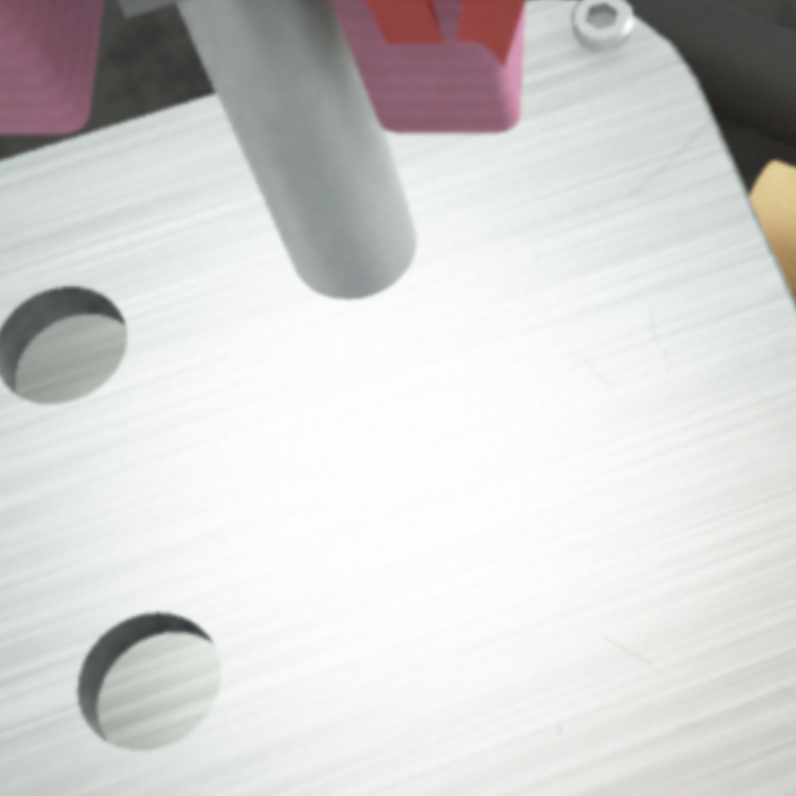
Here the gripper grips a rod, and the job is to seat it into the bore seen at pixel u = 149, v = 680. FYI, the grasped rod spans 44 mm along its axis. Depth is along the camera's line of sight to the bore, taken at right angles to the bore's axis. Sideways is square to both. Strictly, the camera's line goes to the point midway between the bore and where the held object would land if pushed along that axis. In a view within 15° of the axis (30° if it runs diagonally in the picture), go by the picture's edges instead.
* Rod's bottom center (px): (353, 244)
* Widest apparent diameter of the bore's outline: 151 px
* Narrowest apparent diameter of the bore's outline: 131 px
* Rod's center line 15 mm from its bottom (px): (307, 120)
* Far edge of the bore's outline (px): (118, 623)
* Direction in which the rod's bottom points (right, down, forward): [0.00, 0.43, 0.90]
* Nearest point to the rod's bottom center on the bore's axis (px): (53, 579)
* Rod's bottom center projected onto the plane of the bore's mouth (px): (404, 381)
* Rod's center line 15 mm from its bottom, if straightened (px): (307, 120)

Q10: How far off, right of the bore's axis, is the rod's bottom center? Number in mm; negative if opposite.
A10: 26

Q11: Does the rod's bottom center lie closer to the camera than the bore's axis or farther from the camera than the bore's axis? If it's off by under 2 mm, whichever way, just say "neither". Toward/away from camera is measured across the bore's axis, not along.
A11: Farther

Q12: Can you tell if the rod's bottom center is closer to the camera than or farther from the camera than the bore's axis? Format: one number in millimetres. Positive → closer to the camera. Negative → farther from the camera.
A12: -11

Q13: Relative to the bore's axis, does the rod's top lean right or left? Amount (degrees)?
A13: 0 degrees

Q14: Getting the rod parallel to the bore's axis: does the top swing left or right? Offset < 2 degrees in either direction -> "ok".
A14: ok
